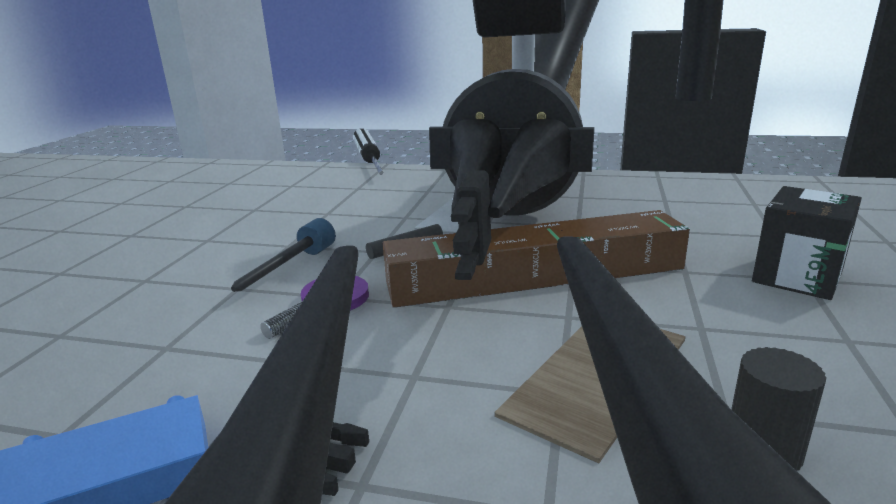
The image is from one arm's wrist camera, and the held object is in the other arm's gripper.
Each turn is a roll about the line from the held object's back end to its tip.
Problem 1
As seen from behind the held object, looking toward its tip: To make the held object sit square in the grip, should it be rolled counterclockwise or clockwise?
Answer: Counterclockwise
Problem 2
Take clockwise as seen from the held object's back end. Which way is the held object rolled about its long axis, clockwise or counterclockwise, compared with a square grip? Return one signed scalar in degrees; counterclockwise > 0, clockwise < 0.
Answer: -2
